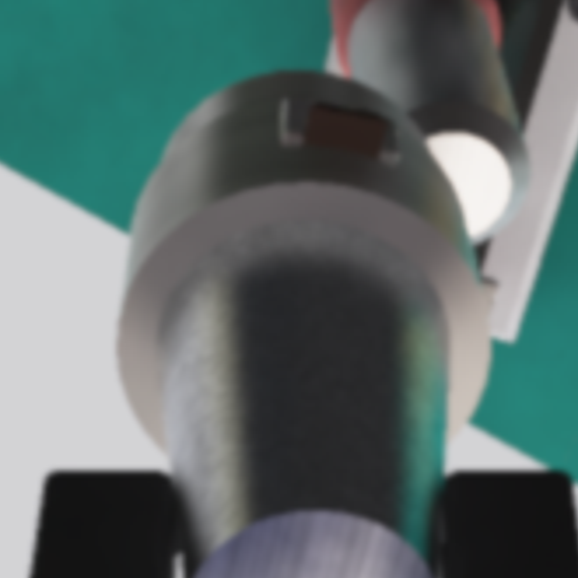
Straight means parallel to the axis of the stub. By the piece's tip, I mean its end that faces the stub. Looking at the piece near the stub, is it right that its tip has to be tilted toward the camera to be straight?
Yes

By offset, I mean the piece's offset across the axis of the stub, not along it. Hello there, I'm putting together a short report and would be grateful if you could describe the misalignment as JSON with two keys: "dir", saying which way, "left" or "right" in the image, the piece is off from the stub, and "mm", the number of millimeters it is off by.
{"dir": "left", "mm": 12}

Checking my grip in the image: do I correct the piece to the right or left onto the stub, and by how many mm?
Right, 12 mm

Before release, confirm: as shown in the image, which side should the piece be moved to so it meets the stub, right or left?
Right
